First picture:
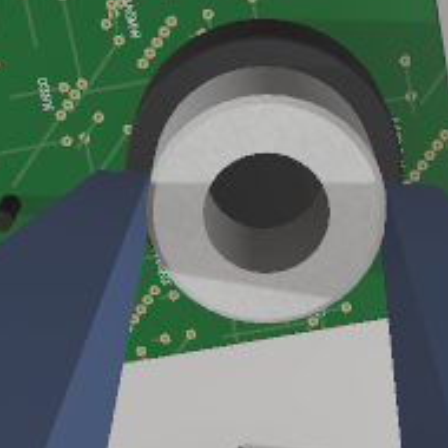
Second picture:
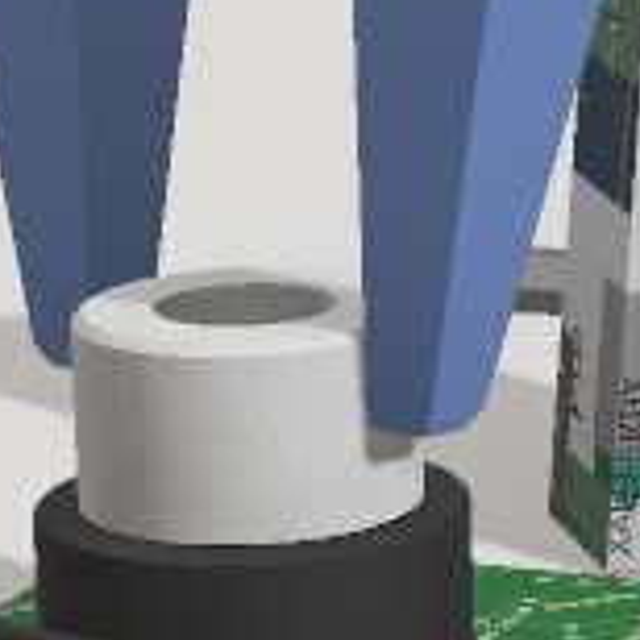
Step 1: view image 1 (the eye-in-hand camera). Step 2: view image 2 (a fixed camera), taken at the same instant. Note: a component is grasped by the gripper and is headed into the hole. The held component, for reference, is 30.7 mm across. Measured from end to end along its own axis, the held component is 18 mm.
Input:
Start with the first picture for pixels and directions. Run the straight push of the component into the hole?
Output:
Yes. It's lined up and straight, so guide it straight in.
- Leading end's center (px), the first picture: x=263, y=173
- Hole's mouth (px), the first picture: x=263, y=173
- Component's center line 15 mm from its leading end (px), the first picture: x=265, y=207
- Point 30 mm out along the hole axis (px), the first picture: x=267, y=246
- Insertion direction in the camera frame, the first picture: [0.02, -0.25, 0.97]
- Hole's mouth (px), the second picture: x=252, y=499
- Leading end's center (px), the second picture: x=252, y=497
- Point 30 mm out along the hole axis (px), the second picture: x=240, y=168
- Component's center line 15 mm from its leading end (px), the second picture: x=245, y=333
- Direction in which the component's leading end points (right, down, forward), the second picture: [0.02, 0.98, 0.21]
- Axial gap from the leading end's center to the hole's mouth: 0.2 mm
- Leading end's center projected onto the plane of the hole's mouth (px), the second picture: x=252, y=499
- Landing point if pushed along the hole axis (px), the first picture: x=263, y=173
